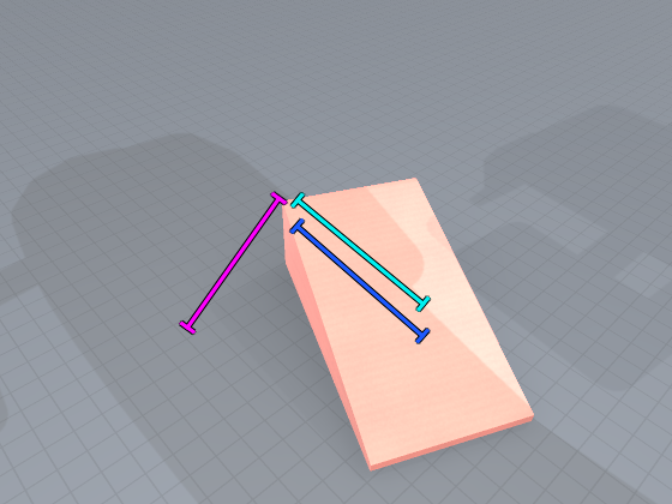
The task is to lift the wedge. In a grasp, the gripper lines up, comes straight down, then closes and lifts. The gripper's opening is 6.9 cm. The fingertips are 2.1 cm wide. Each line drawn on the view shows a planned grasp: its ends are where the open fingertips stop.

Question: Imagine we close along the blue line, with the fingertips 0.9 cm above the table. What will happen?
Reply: A finger hits the wedge on the way in.
